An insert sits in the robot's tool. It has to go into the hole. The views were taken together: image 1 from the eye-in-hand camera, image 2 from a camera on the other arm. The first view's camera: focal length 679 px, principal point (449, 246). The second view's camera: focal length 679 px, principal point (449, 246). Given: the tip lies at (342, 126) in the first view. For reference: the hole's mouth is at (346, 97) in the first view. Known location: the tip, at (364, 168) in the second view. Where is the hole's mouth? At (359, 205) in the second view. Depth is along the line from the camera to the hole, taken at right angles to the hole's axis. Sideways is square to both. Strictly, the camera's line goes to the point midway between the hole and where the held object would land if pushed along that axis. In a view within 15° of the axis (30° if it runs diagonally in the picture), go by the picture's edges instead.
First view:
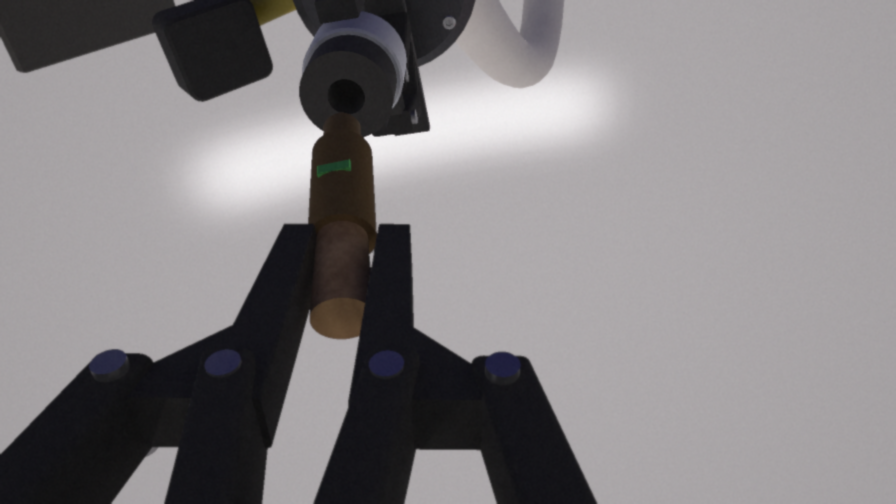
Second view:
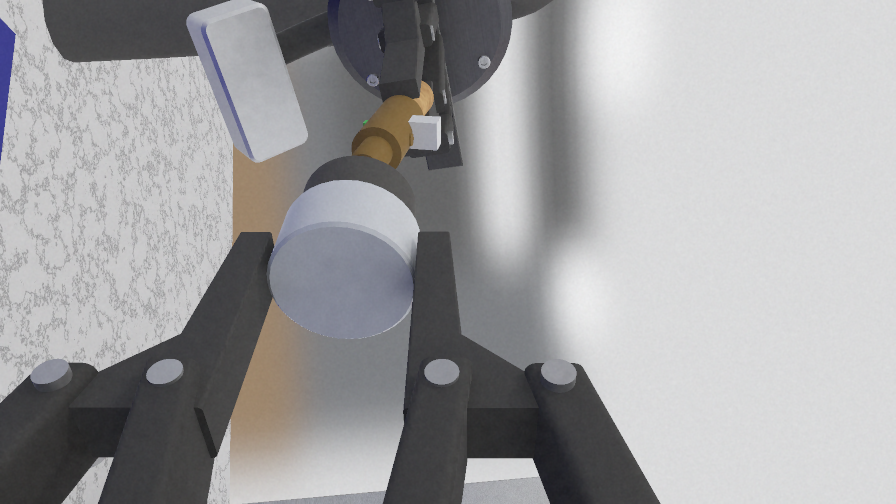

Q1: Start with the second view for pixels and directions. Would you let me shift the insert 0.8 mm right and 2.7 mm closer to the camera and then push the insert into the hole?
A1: No. Swing the insert's back end 10.9° left and 3.0° closer to the camera, pivoting on its tip. Then make that move, and push it straight in.
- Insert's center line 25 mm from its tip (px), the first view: (342, 201)
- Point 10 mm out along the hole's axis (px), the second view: (365, 181)
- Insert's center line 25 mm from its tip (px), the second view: (391, 130)
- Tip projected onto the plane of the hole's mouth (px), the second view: (353, 215)
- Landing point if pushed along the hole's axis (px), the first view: (354, 89)
